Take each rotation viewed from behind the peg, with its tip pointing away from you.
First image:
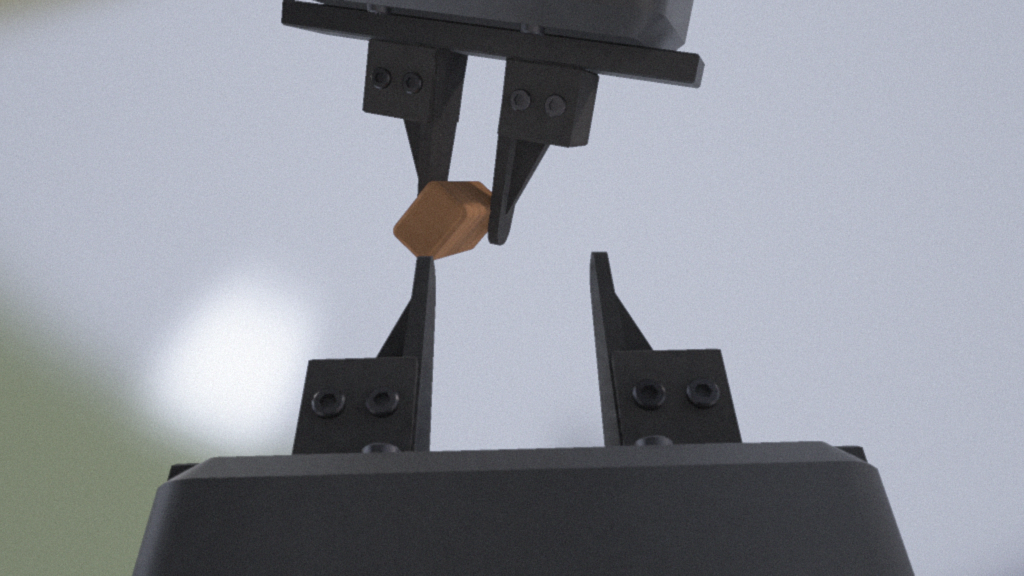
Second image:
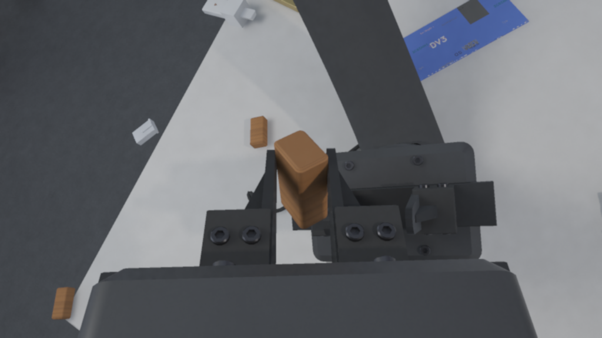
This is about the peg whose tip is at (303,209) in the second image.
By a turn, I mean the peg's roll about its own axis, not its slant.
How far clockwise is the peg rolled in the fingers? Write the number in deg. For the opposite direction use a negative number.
-31.2
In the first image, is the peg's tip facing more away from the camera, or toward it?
Toward
